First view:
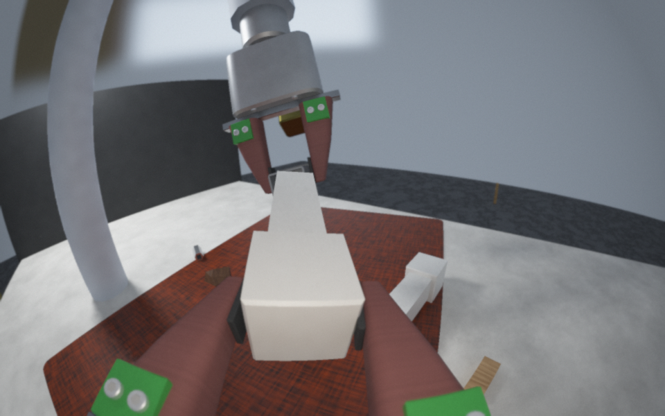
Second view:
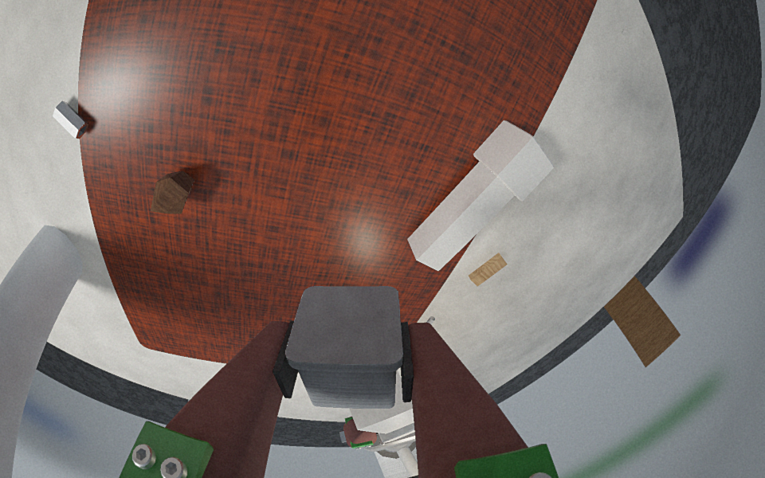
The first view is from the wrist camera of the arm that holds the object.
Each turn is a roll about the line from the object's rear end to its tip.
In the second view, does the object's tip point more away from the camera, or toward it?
Toward
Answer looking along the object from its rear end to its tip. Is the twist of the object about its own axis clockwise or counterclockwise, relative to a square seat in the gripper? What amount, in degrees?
Clockwise, 6.9°
